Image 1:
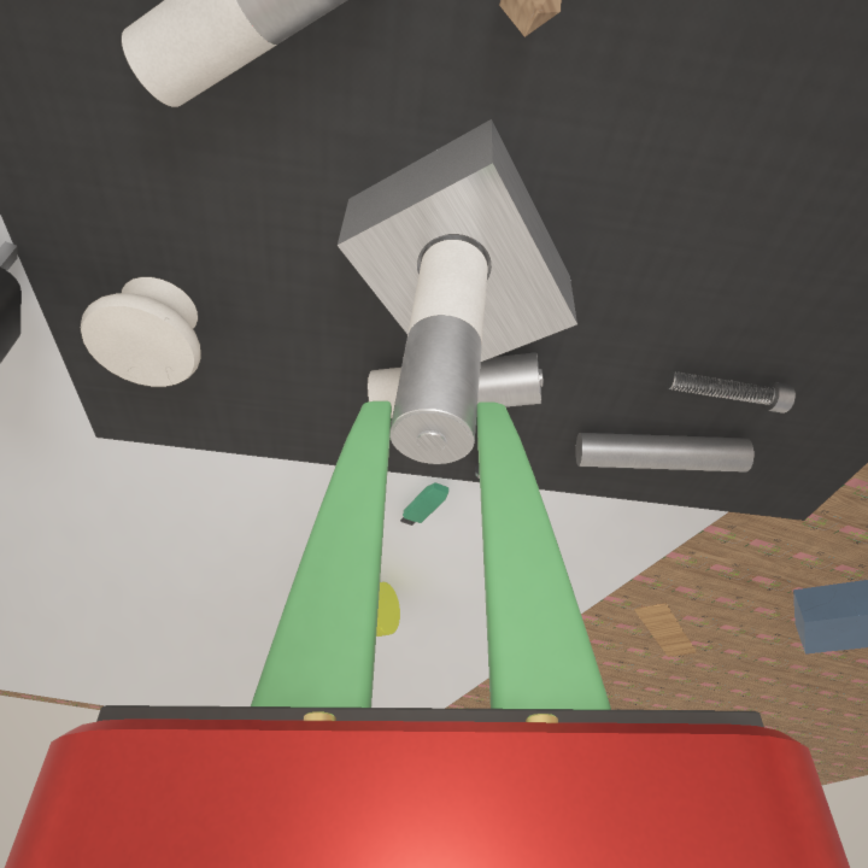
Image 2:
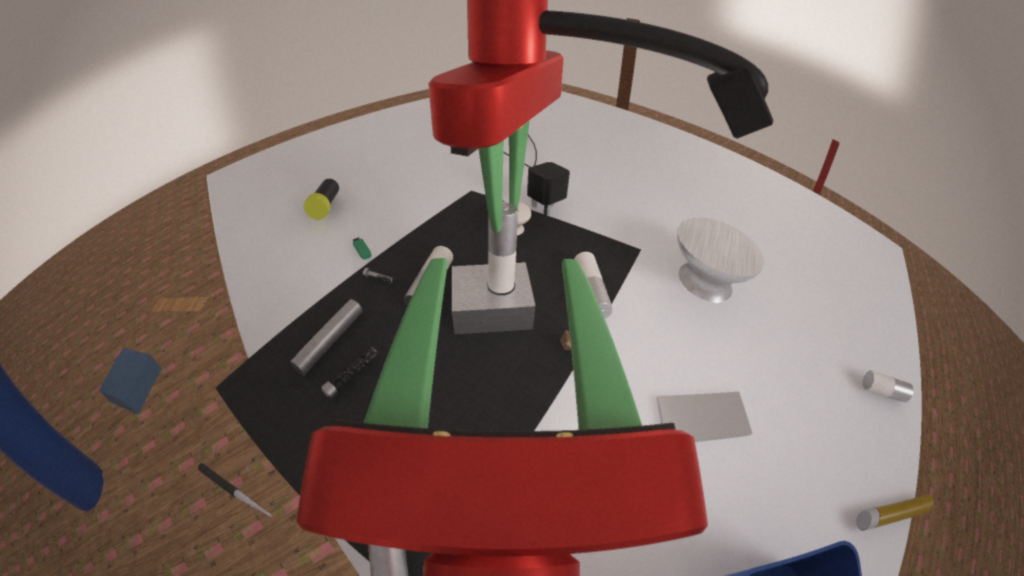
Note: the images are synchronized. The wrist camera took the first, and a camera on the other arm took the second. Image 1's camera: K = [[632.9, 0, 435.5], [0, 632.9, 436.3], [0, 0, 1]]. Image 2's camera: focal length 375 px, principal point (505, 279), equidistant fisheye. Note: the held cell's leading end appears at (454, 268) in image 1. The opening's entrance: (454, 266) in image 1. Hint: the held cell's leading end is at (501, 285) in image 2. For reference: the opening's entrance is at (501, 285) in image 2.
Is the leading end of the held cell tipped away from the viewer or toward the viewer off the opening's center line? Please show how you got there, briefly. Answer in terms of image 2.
If it were straight, the held cell would be seen about 47° from end-on
It's seen about 50° from end-on
Its tail end leans 50 - 47 = 3° away from the viewer, so its leading end points toward the viewer
Answer: Toward
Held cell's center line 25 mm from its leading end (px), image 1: (447, 319)
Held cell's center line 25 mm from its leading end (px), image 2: (501, 260)
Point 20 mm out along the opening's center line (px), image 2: (501, 266)
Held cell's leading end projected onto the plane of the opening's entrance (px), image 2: (501, 285)
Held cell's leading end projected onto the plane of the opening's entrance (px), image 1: (454, 266)
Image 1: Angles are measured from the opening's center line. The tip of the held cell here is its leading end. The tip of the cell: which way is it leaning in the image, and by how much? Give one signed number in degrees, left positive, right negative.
-3°
